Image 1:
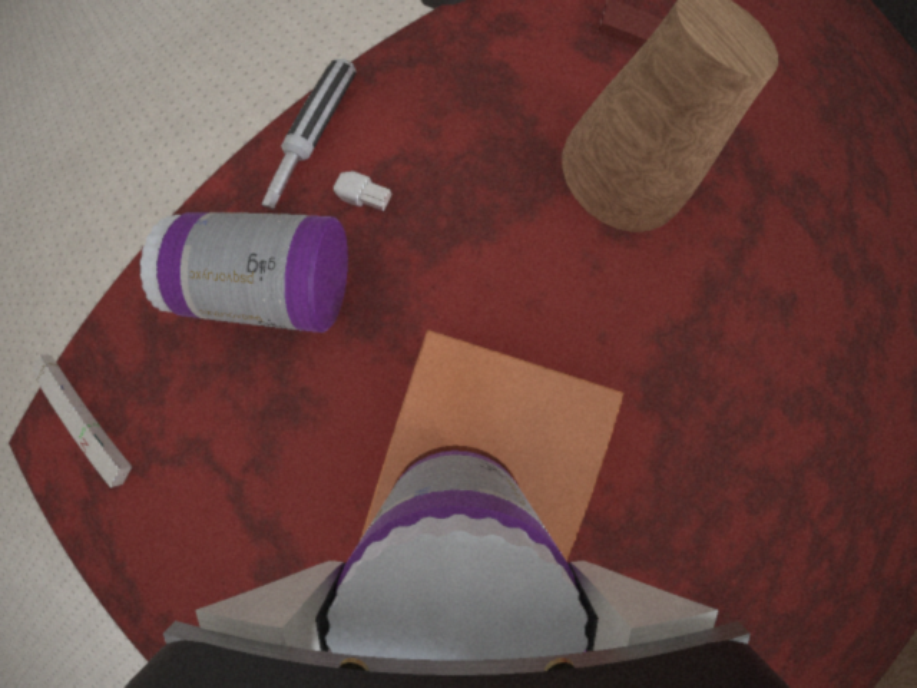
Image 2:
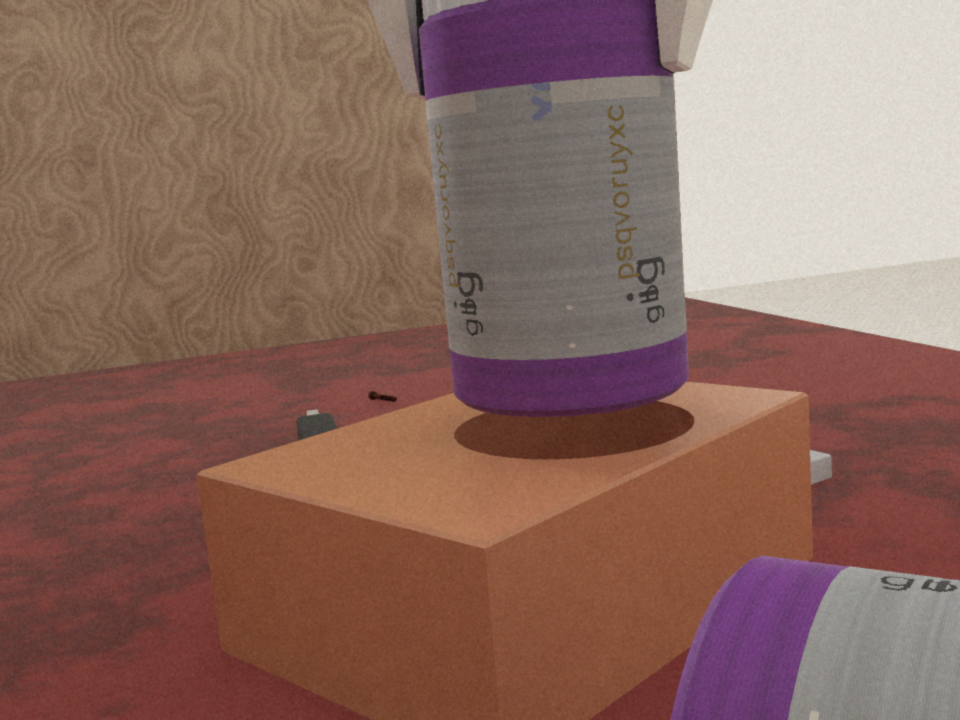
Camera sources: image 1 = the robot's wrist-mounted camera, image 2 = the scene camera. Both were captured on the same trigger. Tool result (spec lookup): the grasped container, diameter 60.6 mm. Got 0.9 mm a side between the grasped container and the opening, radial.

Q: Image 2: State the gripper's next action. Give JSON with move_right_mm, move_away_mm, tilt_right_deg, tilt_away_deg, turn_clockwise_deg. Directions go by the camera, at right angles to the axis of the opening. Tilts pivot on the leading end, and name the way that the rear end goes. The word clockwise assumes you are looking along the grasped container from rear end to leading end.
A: {"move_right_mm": 0.0, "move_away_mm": 0.0, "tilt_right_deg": 0, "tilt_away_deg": 0, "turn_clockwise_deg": 0}

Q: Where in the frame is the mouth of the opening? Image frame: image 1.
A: [456, 511]

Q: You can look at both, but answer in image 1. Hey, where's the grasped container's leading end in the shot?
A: [456, 517]

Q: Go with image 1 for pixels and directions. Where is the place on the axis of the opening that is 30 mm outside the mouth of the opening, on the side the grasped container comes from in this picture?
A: [456, 531]

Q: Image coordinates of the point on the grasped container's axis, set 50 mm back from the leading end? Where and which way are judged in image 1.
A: [456, 558]

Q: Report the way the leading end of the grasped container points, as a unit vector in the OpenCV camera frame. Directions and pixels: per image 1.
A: [0.00, 0.10, 0.99]

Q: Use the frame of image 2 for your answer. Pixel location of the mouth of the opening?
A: [572, 424]

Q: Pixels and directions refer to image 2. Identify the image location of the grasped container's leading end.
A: [570, 389]

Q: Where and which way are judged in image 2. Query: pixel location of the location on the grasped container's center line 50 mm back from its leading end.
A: [555, 194]

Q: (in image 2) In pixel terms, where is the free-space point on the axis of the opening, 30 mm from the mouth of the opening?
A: [564, 311]

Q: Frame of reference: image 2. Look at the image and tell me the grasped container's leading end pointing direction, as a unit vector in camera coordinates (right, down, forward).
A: [0.09, 0.98, 0.19]

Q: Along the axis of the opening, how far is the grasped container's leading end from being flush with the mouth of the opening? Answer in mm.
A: 10 mm

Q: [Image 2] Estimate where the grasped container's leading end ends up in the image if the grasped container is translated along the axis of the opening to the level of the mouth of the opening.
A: [572, 424]

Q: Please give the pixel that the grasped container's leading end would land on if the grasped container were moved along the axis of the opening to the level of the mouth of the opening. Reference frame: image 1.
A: [456, 511]
